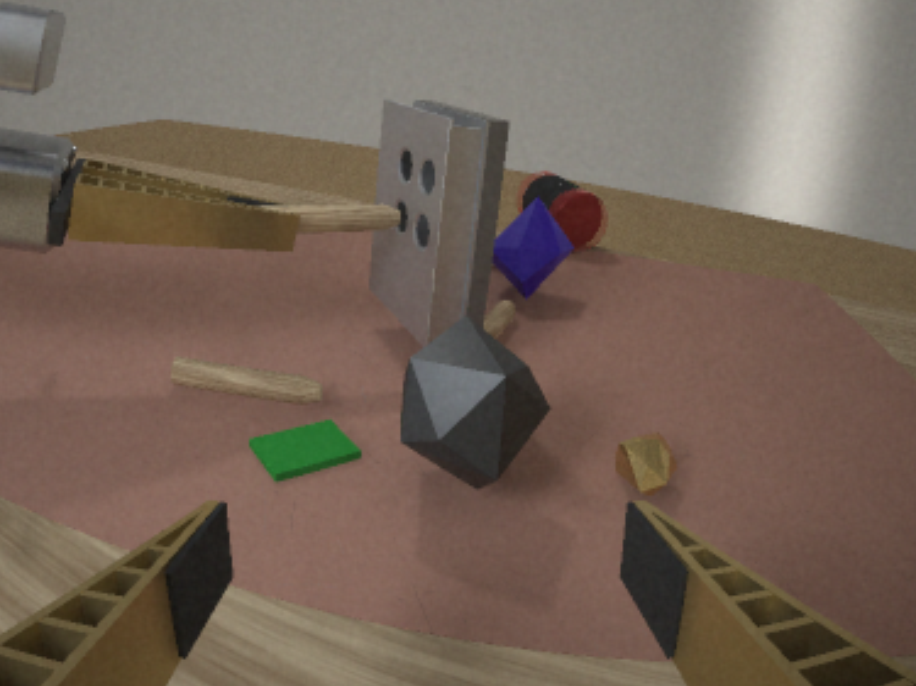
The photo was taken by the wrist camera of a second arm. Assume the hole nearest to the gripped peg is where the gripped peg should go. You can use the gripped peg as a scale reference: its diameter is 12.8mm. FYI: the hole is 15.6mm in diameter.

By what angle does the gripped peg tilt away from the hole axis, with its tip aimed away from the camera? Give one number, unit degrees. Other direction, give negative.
0

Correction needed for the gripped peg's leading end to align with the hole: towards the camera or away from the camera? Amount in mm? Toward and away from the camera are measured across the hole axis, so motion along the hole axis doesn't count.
Hard to tell from this view: somewhere between 9.0 mm towards and 4.0 mm away. A closer look or another angle would help.
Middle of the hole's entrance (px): x=400, y=216
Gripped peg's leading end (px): x=397, y=217
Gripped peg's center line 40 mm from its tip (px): x=318, y=219
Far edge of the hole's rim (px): x=394, y=216
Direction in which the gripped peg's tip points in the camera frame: [0.91, -0.04, 0.42]
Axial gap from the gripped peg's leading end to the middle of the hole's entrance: 1.8 mm
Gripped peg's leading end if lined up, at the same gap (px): x=396, y=216
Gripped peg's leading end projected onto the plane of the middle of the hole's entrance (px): x=401, y=217
